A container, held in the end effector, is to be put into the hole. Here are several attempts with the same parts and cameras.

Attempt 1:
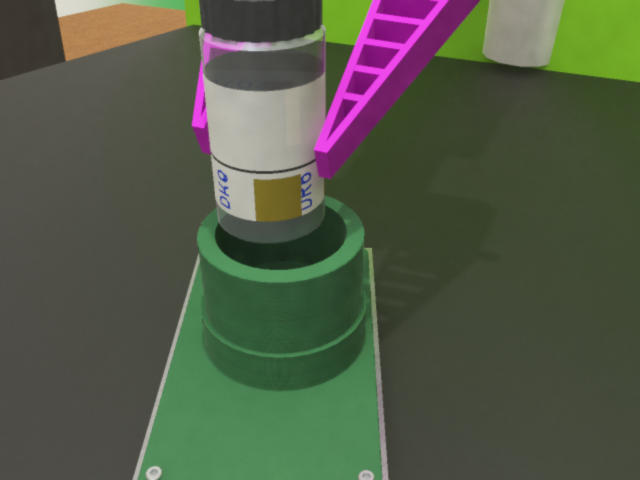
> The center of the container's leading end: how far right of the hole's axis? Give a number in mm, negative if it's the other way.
-3.4

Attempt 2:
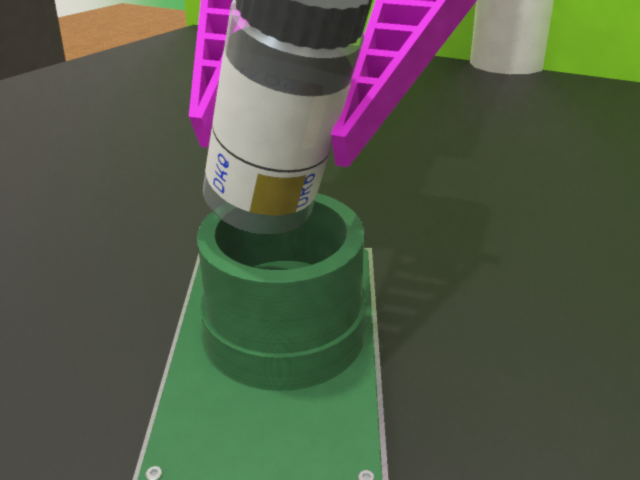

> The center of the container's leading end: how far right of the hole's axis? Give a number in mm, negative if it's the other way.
-8.1

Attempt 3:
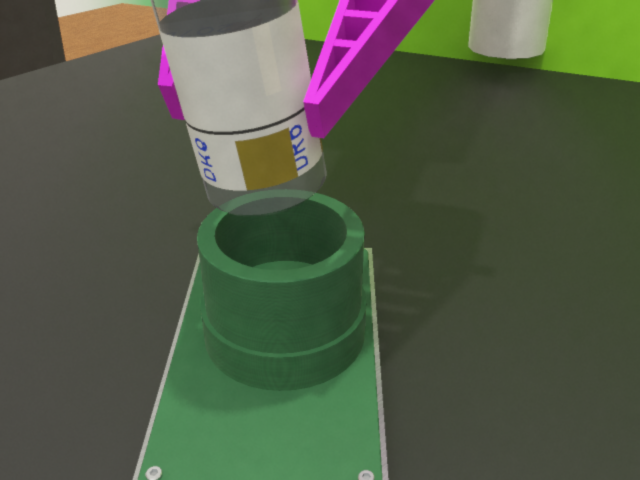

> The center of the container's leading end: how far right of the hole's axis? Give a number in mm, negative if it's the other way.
-4.0

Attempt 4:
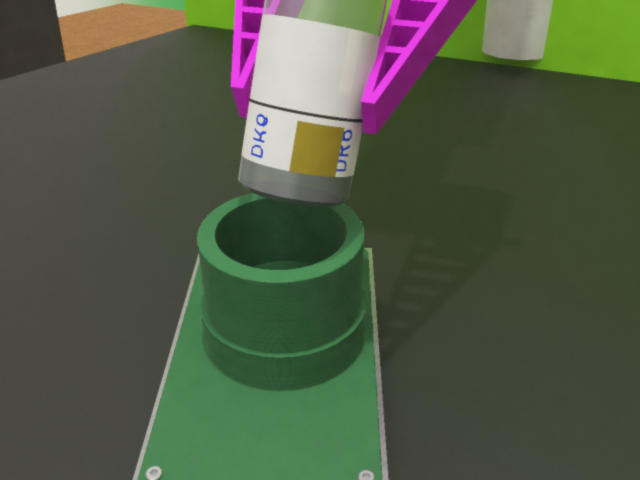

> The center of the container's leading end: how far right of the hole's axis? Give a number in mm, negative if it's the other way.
4.8
